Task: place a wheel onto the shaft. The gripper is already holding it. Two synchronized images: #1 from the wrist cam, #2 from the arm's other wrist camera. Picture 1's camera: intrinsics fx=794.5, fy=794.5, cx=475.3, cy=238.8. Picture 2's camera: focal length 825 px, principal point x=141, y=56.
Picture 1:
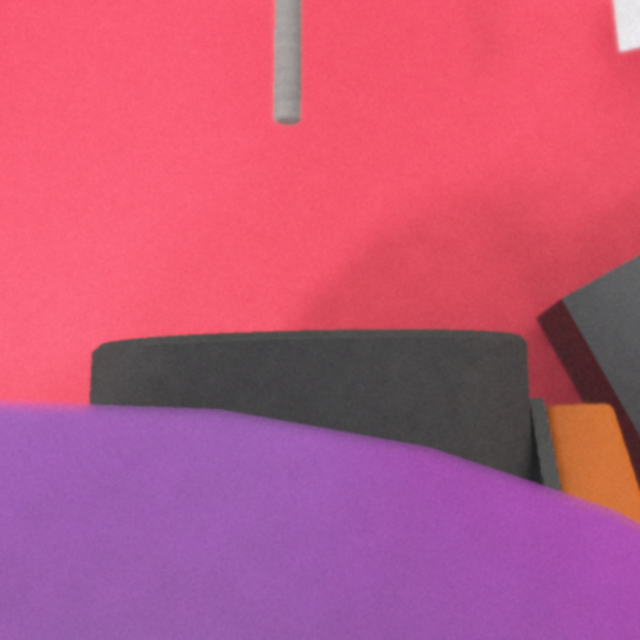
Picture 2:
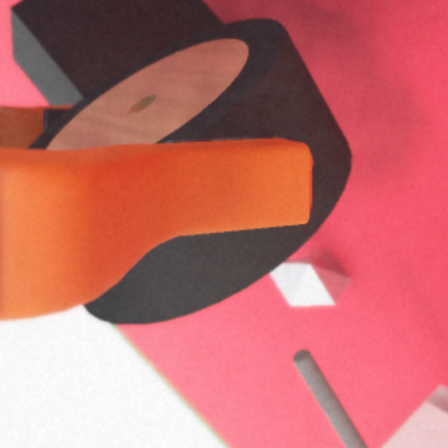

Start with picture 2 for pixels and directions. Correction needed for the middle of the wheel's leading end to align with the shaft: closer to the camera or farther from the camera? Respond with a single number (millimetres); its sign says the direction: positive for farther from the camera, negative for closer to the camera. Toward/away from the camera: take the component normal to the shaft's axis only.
-3.8

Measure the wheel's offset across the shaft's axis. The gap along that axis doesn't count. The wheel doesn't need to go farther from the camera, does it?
No, it doesn't.

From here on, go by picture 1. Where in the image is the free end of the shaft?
x=287, y=122

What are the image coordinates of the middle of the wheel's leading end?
x=320, y=342

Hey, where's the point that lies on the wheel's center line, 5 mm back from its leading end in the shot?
x=320, y=387

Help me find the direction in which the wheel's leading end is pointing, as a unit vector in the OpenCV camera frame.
[-0.03, -0.98, 0.17]

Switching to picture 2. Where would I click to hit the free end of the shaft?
x=300, y=355

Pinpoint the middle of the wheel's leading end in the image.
x=211, y=217

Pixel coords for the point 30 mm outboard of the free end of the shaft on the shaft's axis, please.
x=205, y=200

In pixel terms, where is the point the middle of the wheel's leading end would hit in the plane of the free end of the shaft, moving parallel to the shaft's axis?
x=289, y=343

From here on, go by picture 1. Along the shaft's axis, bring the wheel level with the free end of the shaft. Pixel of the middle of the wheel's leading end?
x=321, y=123

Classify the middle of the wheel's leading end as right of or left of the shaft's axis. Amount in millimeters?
3.9 mm right

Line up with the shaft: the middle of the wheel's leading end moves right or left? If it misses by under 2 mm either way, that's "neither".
Left
